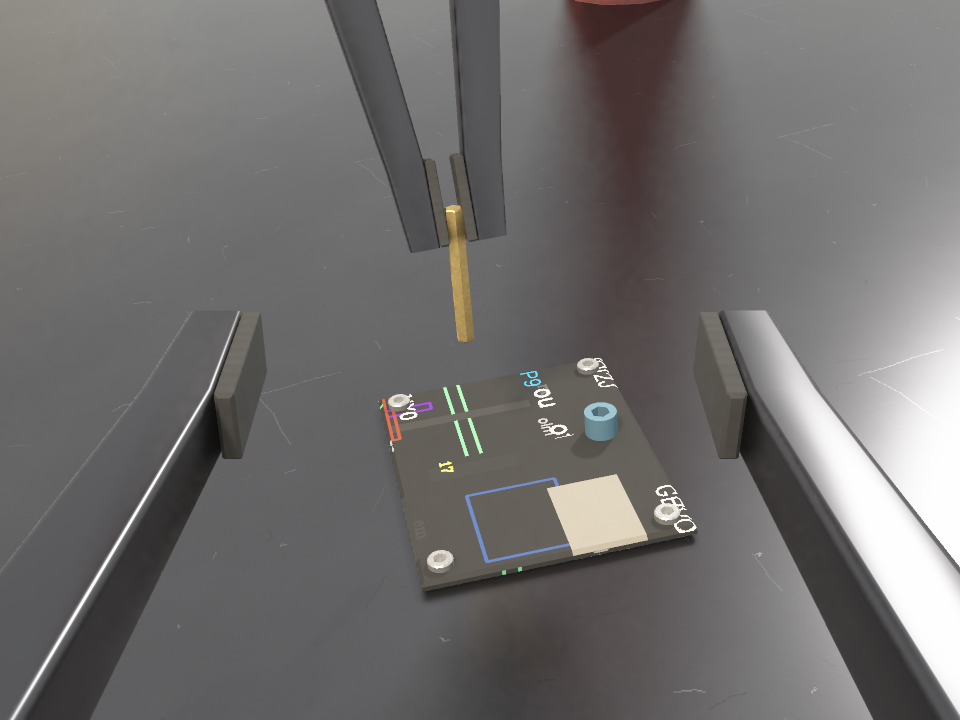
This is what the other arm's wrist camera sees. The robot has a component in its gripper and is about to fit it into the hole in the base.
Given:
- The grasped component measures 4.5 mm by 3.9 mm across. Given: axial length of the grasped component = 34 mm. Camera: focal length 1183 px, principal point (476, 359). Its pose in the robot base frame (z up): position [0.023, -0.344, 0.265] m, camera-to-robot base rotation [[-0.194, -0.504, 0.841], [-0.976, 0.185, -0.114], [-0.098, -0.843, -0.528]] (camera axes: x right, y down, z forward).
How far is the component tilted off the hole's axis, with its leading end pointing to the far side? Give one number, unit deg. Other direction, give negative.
-4
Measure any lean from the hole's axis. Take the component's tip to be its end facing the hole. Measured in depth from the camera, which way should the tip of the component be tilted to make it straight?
Away from the camera
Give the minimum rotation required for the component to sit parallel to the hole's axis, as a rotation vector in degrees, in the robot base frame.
[-2, -3, 0]
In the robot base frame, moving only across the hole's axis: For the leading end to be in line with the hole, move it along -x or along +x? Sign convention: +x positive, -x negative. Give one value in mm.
0
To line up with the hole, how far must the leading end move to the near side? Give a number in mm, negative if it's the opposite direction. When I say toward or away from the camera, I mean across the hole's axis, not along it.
-6
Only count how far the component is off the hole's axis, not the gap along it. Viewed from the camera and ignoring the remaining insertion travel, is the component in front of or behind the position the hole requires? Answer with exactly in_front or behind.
in_front
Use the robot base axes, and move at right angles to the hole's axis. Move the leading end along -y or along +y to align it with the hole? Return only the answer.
-y
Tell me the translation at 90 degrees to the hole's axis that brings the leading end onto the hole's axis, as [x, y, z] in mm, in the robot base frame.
[-0.1, -32.9, 0.0]
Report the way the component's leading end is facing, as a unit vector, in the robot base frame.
[-0.06, 0.03, -1.00]
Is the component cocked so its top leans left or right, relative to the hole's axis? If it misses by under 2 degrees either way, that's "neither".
neither
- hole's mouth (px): (600, 411)
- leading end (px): (465, 339)
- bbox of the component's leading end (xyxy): [457, 335, 474, 343]
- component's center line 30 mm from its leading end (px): (455, 225)
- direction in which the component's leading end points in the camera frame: [0.08, 0.88, 0.47]
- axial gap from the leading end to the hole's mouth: 29 mm
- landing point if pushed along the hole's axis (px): (477, 435)
